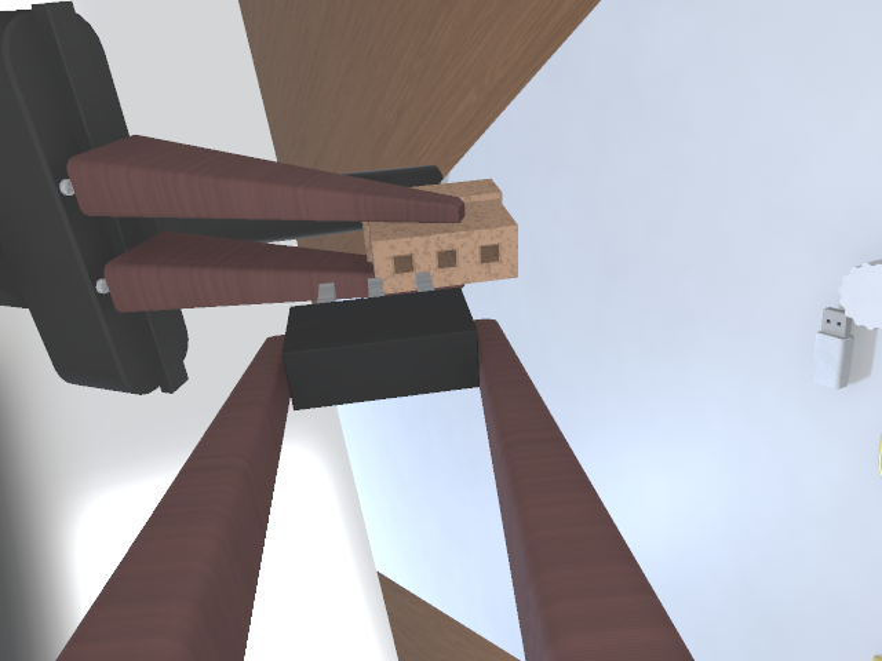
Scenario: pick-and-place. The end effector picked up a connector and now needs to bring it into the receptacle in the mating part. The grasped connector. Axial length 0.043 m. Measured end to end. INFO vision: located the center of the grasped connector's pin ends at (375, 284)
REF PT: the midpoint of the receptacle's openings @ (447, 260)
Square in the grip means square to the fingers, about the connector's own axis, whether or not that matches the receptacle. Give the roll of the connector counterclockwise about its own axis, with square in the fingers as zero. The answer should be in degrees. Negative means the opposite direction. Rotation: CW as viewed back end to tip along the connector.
0

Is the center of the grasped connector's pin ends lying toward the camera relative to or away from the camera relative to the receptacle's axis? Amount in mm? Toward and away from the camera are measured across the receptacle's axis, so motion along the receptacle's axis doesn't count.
5 mm toward

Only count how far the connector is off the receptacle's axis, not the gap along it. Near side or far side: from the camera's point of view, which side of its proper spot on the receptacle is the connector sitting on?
Near side

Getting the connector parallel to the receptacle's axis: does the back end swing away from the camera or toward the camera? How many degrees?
3 degrees away

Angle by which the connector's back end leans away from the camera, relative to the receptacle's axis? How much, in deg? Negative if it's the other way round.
-3

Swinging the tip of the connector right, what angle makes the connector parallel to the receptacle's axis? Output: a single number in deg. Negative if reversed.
-1

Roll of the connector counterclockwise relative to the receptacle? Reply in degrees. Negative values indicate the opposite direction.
0

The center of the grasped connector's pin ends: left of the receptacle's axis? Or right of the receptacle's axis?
left
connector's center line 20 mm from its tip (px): (379, 319)
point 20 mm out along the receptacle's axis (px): (461, 292)
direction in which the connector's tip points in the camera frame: [-0.13, -0.45, 0.88]
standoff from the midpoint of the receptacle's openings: 13 mm
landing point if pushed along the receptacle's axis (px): (372, 264)
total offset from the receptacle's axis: 21 mm
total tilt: 3 degrees
